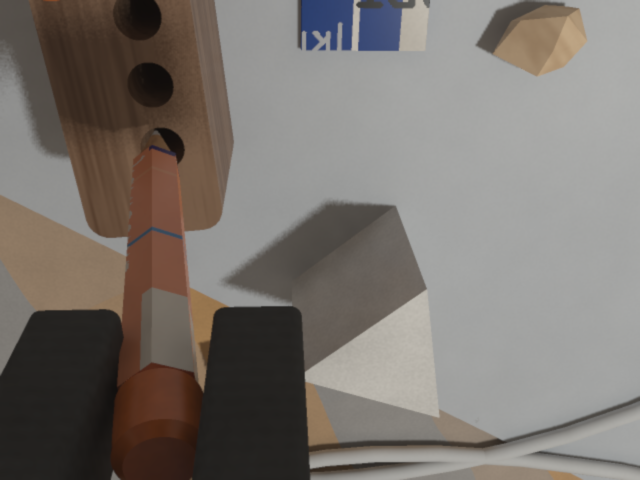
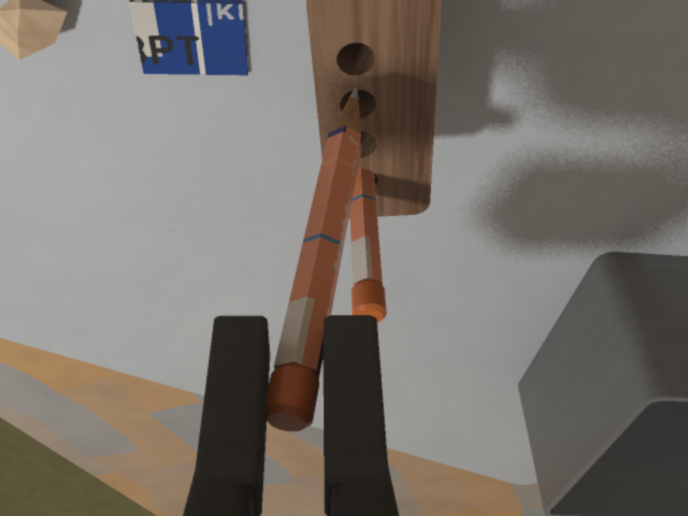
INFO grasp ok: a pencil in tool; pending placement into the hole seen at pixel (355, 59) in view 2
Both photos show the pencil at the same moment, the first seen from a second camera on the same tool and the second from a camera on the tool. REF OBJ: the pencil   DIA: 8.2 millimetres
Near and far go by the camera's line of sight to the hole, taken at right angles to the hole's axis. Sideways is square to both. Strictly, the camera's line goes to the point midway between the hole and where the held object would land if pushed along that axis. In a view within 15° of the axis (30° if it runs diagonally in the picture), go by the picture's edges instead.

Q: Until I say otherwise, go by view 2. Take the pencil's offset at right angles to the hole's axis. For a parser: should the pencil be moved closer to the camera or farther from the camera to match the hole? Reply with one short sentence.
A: It should be moved closer to the camera.
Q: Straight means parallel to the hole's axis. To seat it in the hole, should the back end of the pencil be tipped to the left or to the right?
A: right
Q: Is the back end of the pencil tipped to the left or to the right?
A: left
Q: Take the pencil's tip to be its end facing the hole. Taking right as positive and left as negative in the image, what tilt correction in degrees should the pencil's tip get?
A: -9°
